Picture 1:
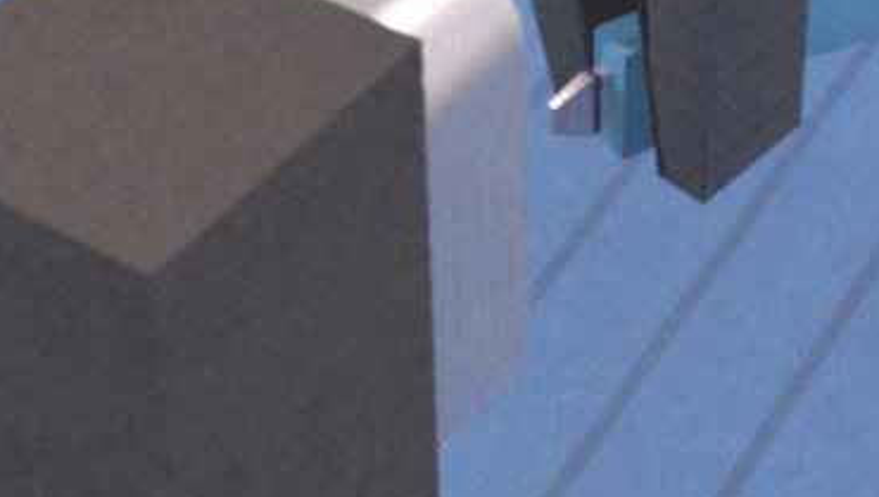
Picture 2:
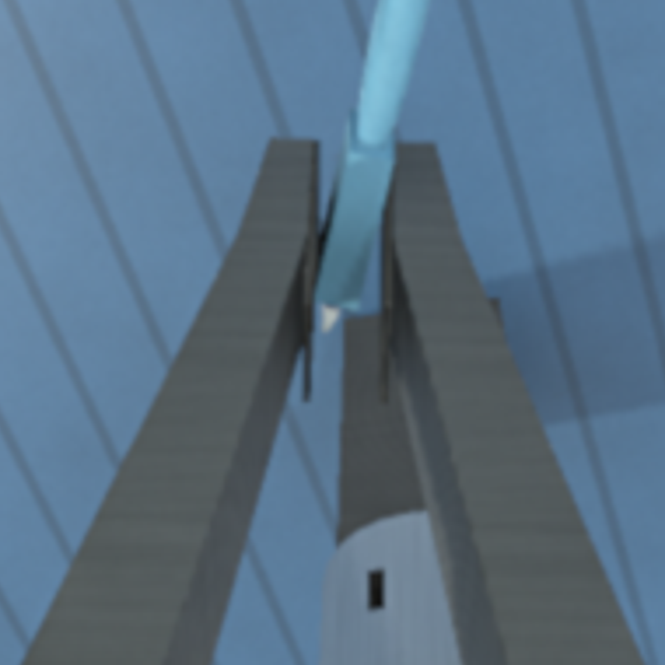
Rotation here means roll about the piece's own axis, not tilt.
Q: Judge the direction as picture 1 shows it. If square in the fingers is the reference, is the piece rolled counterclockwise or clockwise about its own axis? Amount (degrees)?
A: 0°

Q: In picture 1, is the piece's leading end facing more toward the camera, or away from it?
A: Toward
